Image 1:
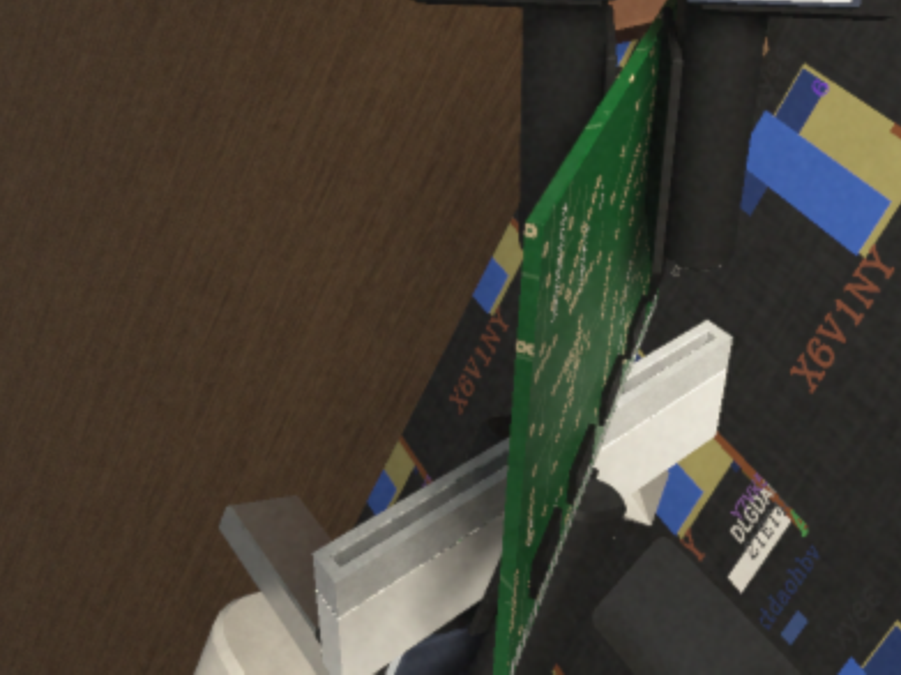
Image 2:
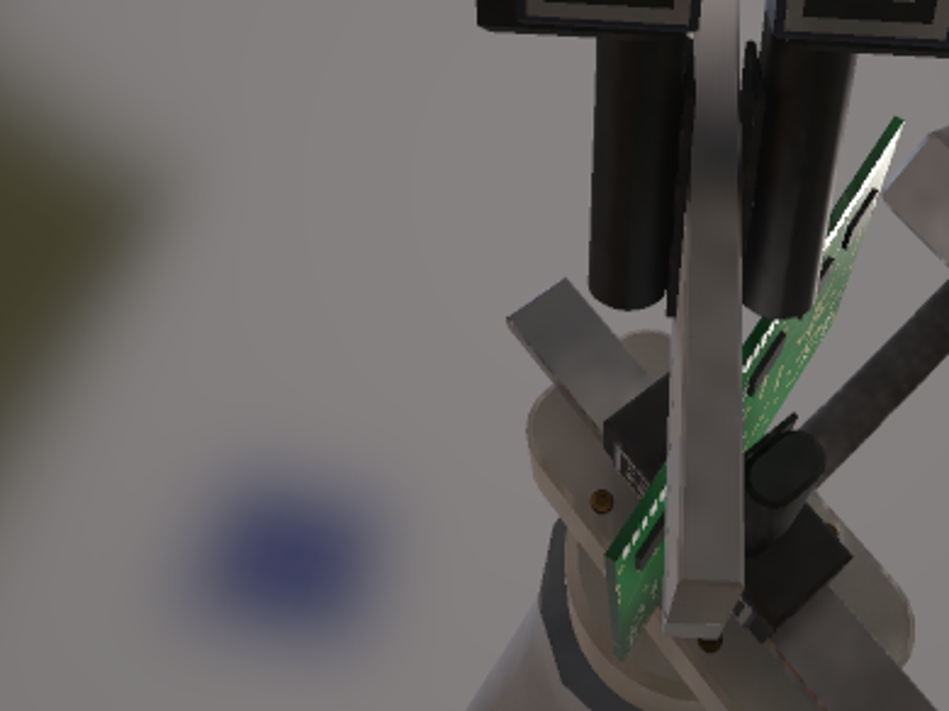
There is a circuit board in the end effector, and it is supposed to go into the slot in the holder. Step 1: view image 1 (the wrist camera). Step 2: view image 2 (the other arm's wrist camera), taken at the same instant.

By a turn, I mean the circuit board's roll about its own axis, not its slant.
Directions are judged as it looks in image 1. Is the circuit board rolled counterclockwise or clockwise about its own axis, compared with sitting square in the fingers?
Clockwise
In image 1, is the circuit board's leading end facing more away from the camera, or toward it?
Away
